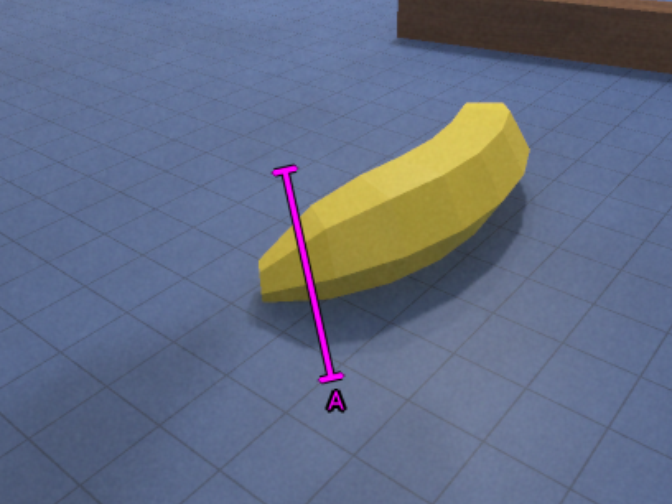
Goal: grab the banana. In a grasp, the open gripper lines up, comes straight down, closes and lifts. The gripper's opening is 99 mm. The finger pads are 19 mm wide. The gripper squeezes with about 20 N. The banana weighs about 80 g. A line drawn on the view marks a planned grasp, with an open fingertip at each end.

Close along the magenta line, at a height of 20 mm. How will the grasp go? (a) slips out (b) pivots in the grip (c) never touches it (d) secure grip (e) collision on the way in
a
